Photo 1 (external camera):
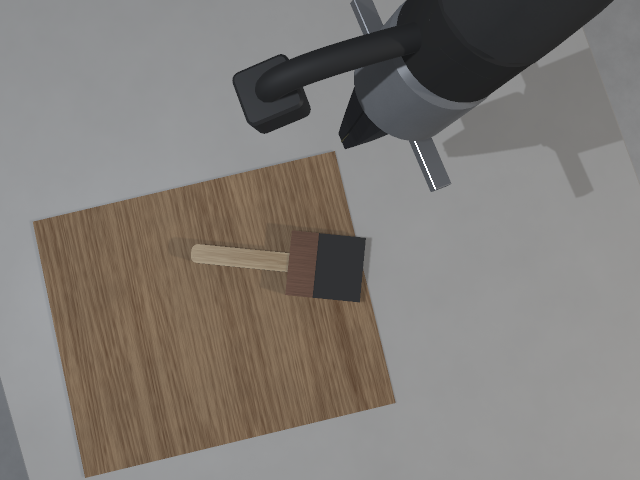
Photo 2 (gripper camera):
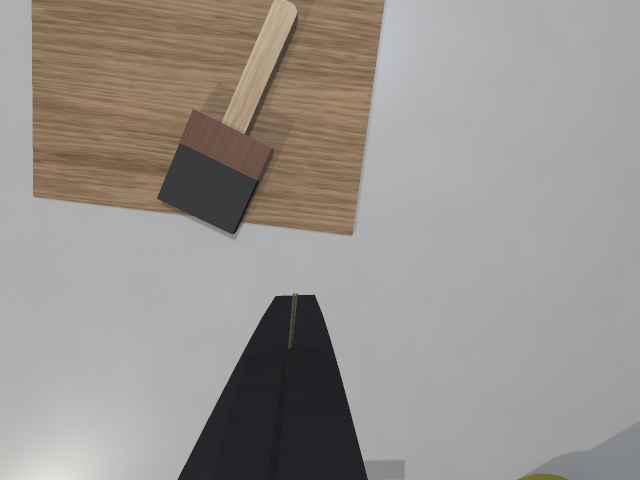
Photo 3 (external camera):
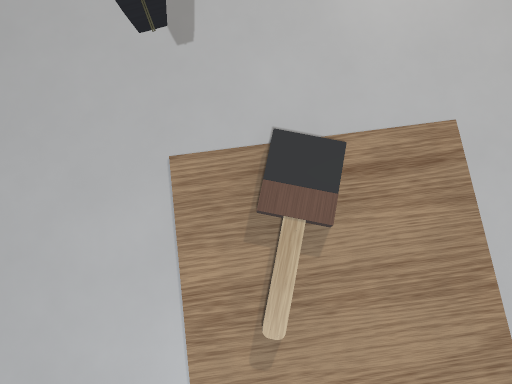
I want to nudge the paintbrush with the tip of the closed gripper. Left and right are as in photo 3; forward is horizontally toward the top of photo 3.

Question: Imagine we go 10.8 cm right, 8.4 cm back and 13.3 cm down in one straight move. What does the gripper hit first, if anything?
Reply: Nothing
